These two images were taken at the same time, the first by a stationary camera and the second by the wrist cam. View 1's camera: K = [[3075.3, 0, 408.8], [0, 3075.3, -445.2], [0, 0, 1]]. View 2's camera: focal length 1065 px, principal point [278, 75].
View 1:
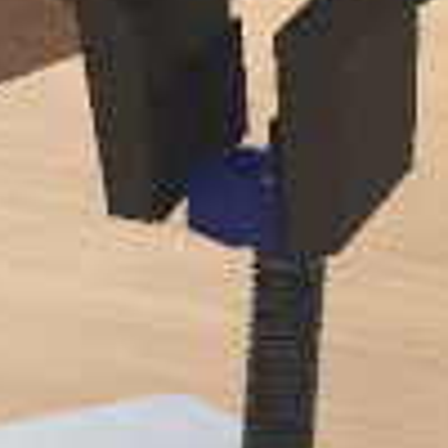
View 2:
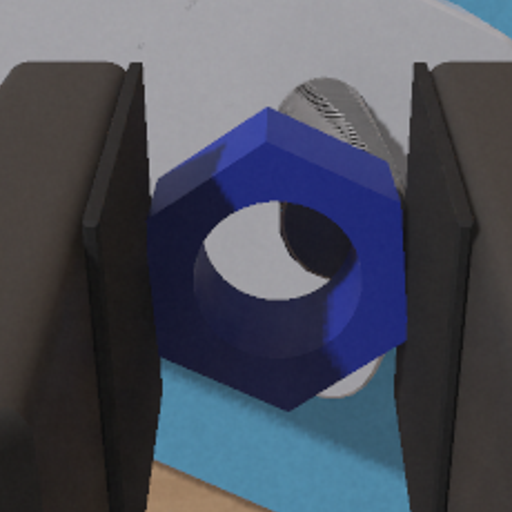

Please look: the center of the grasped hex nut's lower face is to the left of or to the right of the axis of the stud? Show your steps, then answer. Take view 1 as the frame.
Leading end at [256, 228], stud at [290, 251]
Gap along the axis ≈ 1.8 mm
Pushed straight on, it lands at [255, 244]
Its miss has a component of 34.9 px to the left
Scale that way ≈ 9.59 px/mm
Offset = 34.9 / 9.59 = 3.6 mm
=> left
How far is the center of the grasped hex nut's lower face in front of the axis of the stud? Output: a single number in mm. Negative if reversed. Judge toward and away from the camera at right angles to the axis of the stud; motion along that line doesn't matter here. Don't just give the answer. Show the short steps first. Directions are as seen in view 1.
View 1: leading end at [256, 228], stud at [290, 251]
View 2: leading end at [277, 230], stud at [346, 220]
Let g be the gap along the axis, d the offset away from view 1's camera, and s the offset to the right in view 1
s ≈ -3.6 mm
In view 1 it looks 2.2 mm out along the axis: 0.96 g + 0.28 d = 2.2
In view 2 it looks -0.3 mm out along the axis: 0.31 g - 0.93 d - 0.19 s = -0.3
Solving: g = 1.8 mm, d = 1.7 mm
=> -1.7
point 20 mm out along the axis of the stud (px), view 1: [302, 61]
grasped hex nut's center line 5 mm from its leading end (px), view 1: [258, 181]
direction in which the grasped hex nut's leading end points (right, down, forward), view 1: [-0.04, 0.99, 0.11]
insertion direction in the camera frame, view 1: [-0.07, 1.00, 0.05]
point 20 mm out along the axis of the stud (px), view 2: [381, 374]
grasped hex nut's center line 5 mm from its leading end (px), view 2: [277, 266]
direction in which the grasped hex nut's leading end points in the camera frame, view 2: [0.00, -0.24, 0.97]
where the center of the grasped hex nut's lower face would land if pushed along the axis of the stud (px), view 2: [277, 220]
